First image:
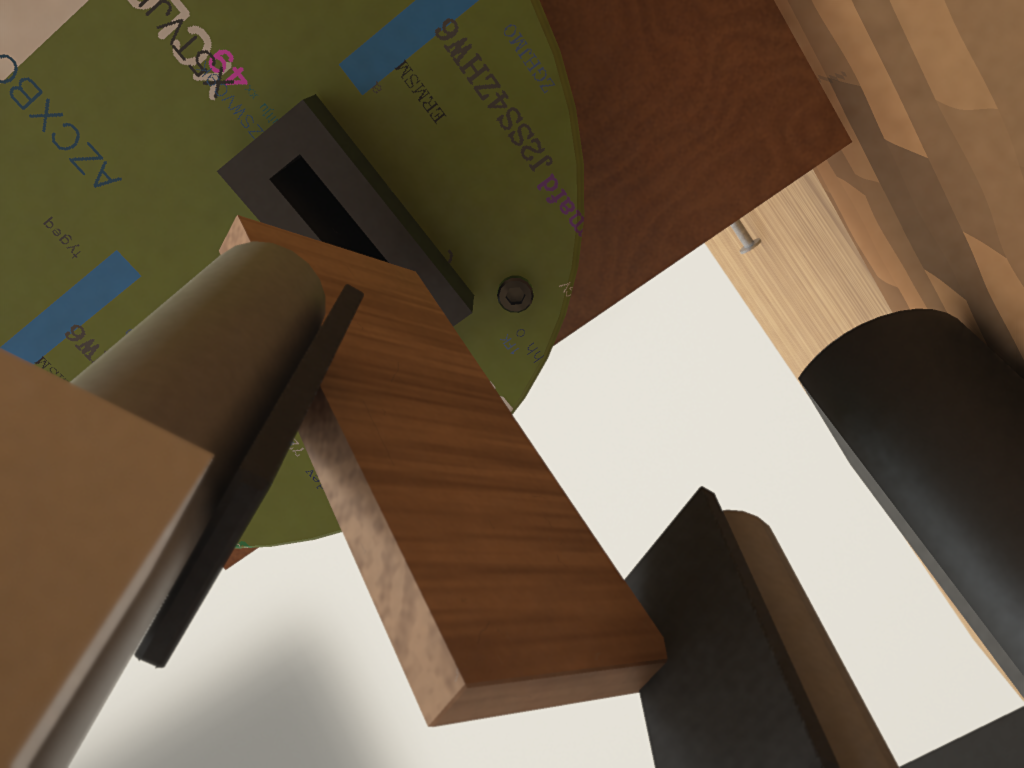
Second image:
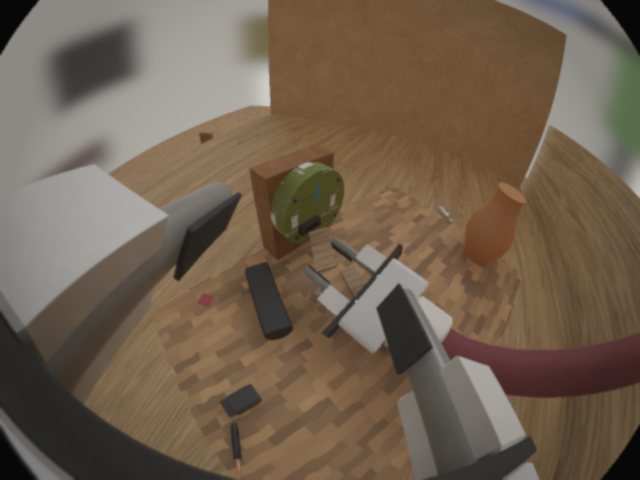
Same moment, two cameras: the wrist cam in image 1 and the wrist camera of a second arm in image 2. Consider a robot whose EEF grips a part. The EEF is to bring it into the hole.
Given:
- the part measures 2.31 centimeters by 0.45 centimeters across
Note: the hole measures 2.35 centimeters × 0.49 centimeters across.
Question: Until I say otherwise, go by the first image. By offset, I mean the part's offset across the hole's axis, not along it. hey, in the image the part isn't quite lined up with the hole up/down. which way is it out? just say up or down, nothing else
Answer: up
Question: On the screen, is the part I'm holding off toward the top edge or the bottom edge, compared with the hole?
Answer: top
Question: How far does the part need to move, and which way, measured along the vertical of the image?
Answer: 1 mm toward the bottom
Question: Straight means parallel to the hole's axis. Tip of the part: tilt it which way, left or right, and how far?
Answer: 26.4° to the right
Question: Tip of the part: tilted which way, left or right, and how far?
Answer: 26.4° to the left
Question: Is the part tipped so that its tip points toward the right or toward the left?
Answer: Its tip points toward the left.
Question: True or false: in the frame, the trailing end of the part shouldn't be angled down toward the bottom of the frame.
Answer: True
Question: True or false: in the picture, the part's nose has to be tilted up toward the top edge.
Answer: False
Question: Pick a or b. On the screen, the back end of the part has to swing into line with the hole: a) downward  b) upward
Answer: b
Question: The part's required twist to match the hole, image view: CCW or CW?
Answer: CW
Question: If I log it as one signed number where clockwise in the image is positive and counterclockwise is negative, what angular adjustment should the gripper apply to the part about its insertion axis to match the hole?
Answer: 21.6°
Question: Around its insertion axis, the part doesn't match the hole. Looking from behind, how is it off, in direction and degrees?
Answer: Counter-clockwise by 21.6°
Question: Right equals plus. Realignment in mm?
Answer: 1 mm
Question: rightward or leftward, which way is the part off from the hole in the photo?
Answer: leftward
